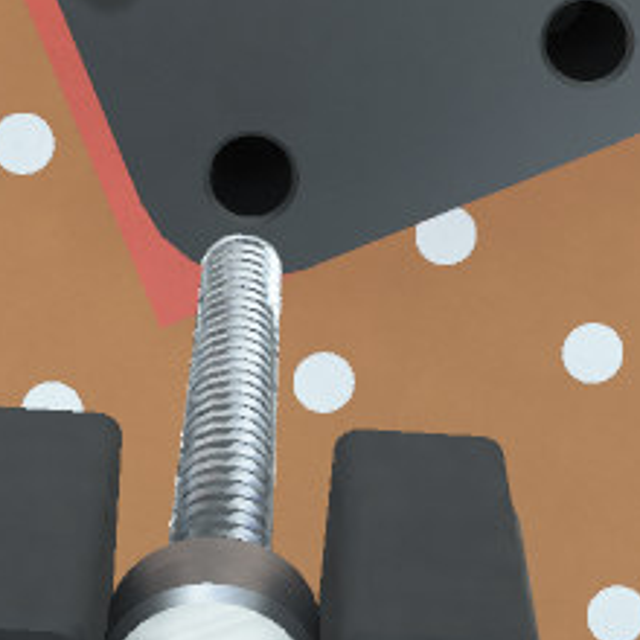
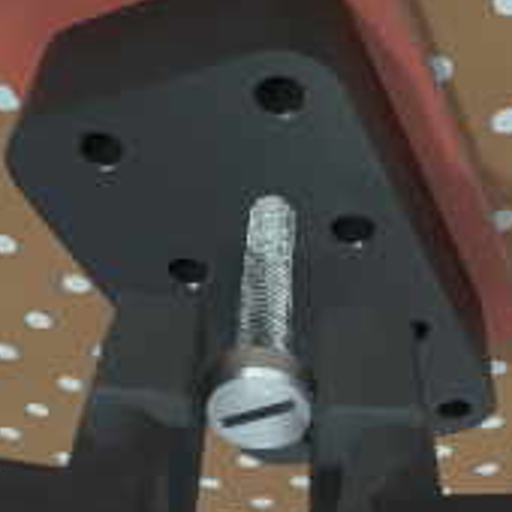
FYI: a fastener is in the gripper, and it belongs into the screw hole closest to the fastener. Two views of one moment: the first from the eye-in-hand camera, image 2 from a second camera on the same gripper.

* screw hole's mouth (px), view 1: [250, 178]
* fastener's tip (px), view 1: [242, 266]
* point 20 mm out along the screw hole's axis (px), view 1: [243, 248]
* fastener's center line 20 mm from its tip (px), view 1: [228, 445]
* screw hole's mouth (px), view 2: [279, 97]
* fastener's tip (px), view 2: [272, 214]
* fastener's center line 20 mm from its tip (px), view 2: [265, 303]
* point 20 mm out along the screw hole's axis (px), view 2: [274, 188]
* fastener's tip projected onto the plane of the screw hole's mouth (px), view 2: [279, 98]
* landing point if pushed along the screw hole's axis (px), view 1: [251, 176]
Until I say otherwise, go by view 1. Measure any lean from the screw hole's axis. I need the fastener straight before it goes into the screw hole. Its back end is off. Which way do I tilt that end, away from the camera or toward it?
Toward the camera.
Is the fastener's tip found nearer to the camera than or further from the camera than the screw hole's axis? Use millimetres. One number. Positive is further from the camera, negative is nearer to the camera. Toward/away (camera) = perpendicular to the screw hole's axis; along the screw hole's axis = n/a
0
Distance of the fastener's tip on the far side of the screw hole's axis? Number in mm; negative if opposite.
0
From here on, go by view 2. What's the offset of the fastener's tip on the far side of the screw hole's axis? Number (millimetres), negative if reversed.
0
